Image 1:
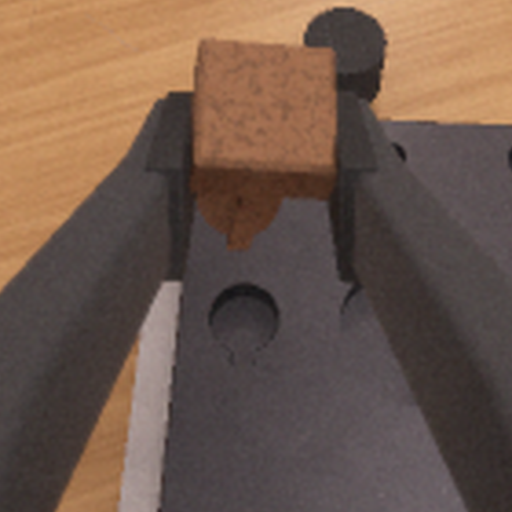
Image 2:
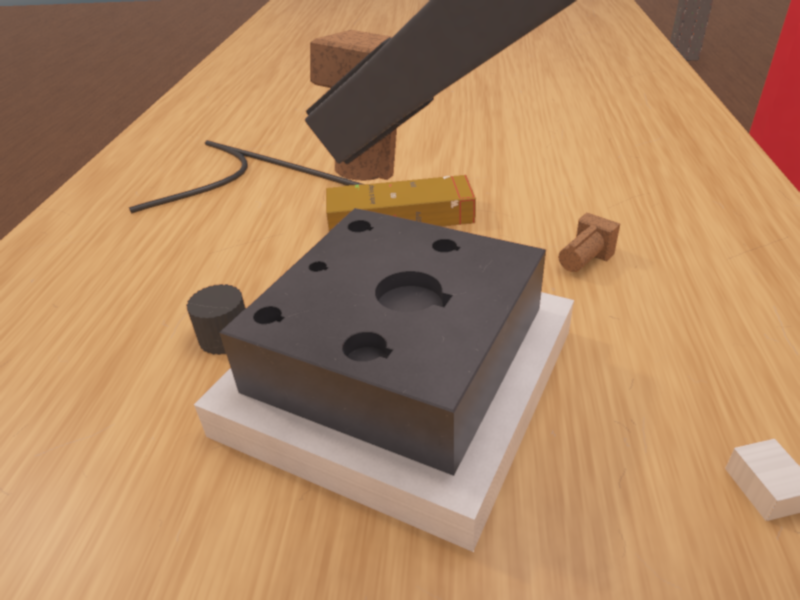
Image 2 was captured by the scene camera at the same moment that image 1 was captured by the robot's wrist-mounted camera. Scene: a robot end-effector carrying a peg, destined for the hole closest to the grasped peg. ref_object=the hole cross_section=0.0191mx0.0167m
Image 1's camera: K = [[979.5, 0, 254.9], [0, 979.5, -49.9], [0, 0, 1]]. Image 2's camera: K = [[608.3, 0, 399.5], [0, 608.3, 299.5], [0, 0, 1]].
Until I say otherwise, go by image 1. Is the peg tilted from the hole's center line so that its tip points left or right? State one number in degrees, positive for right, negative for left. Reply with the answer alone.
-8
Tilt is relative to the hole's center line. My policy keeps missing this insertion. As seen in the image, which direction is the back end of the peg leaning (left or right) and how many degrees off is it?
Right, 8 degrees
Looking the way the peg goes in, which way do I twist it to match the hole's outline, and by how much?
Clockwise, 3°
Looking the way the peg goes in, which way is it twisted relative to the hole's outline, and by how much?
Counterclockwise, 3°
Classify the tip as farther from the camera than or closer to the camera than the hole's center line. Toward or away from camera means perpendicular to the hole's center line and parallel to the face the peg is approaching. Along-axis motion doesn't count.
Closer
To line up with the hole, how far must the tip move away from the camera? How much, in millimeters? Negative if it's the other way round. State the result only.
5.8
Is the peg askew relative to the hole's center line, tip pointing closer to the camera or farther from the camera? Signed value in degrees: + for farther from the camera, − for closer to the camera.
5
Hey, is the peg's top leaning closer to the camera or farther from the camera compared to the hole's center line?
Closer
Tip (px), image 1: (238, 196)
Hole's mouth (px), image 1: (244, 316)
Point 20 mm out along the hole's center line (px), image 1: (243, 283)
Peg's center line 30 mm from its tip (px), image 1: (261, 122)
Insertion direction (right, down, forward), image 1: [0.00, 0.66, 0.75]
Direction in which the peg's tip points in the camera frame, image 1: [-0.14, 0.59, 0.80]
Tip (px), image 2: (360, 171)
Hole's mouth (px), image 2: (364, 345)
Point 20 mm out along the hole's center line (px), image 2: (359, 304)
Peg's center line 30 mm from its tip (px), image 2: (364, 66)
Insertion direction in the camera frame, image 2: [0.05, 0.79, 0.62]
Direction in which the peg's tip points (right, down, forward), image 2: [-0.08, 0.84, 0.54]
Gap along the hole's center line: 72.7 mm
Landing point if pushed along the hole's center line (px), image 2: (378, 349)
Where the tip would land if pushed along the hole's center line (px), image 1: (243, 341)
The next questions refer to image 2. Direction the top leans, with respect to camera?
Away from the camera.
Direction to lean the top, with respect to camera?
Toward the camera.
